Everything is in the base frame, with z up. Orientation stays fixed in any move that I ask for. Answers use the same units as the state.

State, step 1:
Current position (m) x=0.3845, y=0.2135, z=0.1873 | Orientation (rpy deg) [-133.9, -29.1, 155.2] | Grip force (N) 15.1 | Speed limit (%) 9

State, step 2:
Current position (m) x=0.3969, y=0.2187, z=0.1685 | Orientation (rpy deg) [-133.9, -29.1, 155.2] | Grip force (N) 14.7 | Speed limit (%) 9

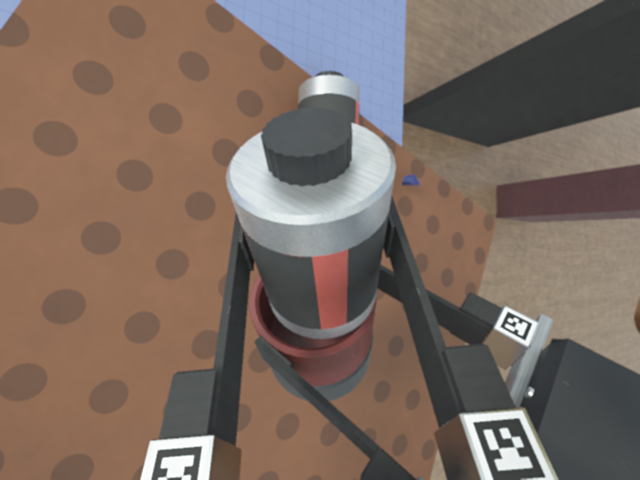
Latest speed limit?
9%
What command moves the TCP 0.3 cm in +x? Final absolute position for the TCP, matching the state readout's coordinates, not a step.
x=0.3999, y=0.2187, z=0.1685
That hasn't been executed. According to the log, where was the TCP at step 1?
x=0.3845, y=0.2135, z=0.1873
